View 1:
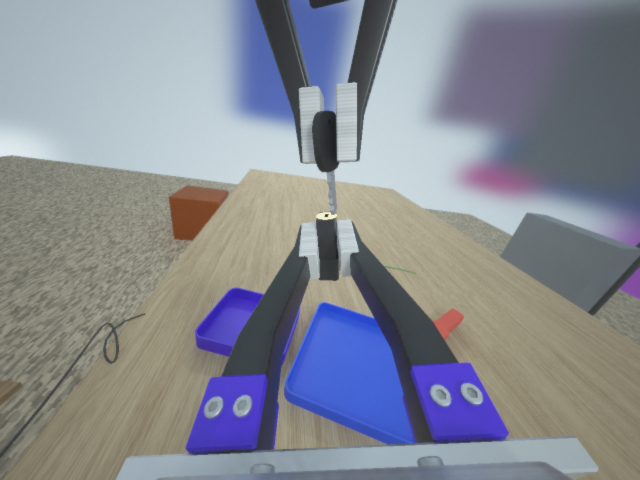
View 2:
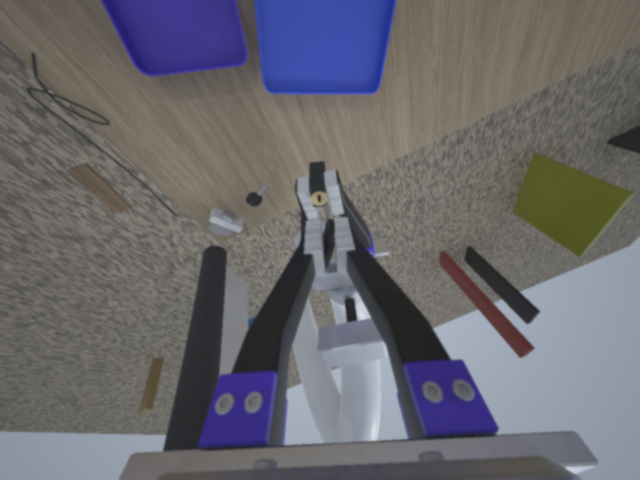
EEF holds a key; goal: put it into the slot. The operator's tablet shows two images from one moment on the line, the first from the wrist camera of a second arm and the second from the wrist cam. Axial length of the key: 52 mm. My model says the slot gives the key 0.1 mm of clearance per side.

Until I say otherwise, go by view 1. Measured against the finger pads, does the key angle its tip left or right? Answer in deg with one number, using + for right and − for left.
2.1
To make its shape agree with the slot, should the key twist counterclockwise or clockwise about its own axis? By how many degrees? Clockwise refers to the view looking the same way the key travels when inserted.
Hard to tell from this view: probably between 1.0° clockwise and 31.0° counterclockwise. I'd look again from closer, or from another side.
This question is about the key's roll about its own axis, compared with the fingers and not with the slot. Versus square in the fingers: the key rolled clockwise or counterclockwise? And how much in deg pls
Can't tell exactly from this view: somewhere between 34.0° clockwise and 1.0° clockwise. A closer look or another angle would help.
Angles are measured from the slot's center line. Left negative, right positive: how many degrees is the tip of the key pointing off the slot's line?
2.1°
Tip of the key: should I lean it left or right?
Left.
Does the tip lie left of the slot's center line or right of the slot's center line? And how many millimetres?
4.2 mm right
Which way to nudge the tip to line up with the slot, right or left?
left
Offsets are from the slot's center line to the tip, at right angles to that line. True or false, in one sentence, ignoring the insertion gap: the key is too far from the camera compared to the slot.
False, it is not too far from the camera.
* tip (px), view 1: (333, 214)
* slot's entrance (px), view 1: (326, 215)
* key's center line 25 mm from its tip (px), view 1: (330, 169)
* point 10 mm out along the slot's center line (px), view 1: (325, 199)
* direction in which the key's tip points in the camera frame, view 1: [0.10, 0.90, 0.43]
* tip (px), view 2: (326, 206)
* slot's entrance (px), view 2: (319, 198)
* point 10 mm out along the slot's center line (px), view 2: (319, 206)
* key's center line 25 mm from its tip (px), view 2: (326, 228)
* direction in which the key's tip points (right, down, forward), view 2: [0.00, -0.71, 0.70]
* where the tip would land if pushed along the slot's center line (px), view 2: (326, 204)
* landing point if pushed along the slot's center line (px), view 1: (333, 218)
